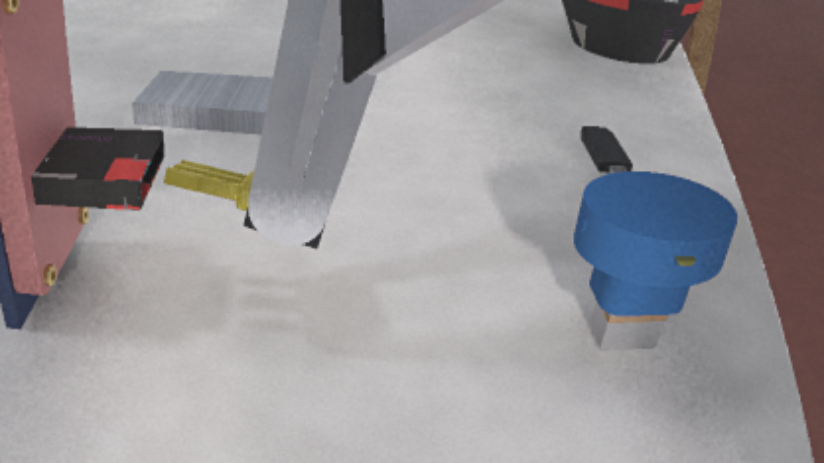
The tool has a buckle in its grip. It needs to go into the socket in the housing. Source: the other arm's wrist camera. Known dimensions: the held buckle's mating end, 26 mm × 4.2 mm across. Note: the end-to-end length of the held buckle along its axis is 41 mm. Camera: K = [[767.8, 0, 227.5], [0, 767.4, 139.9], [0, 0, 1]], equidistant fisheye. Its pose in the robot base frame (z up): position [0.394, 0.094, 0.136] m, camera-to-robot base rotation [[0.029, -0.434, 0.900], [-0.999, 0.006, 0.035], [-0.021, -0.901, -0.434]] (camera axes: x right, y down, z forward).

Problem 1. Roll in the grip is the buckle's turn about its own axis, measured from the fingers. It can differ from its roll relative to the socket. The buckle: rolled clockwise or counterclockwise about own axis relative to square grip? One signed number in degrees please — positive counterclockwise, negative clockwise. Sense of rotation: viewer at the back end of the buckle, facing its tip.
-15

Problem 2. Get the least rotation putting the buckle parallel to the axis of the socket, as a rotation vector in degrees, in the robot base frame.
[-10, 1, 4]

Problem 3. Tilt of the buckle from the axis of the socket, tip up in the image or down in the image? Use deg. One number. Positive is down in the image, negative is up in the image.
-11

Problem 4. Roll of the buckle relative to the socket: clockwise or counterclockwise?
Clockwise

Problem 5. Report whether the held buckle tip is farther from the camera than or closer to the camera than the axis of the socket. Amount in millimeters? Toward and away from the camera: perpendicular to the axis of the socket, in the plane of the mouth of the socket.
Unclear from this view: probably between 8 mm closer and 3 mm farther. I'd look again from closer, or from another side.

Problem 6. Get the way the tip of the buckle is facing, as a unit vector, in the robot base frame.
[0.16, 0.97, 0.18]

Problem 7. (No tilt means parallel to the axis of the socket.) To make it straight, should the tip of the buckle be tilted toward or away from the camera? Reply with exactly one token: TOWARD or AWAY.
AWAY

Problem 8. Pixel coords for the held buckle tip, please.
[173, 170]

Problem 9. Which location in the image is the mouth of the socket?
[153, 168]

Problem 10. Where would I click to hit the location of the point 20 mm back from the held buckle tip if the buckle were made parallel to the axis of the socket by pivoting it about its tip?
[249, 174]

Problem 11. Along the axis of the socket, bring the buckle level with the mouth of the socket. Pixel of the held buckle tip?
[152, 169]

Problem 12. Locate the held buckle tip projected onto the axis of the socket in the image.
[174, 169]
